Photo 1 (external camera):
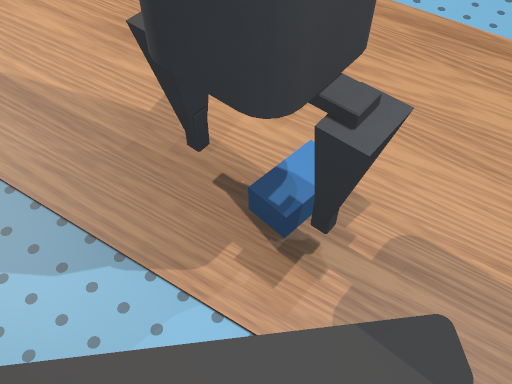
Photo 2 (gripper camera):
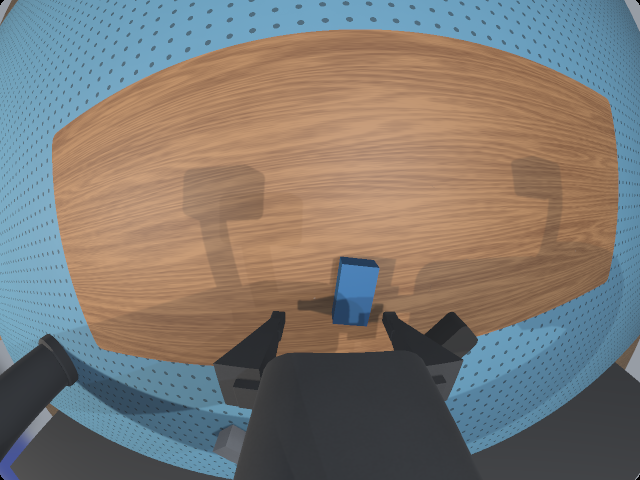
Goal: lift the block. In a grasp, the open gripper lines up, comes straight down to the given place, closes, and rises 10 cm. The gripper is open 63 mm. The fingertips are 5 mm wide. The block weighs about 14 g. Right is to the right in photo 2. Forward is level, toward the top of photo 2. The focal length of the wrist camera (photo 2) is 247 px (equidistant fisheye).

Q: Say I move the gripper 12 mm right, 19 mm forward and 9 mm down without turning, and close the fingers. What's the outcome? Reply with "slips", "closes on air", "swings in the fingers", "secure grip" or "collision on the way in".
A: secure grip

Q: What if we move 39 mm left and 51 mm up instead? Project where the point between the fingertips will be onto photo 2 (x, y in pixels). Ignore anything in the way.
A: [256, 368]

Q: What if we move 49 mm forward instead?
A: [336, 242]

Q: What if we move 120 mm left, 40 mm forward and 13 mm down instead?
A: [168, 251]
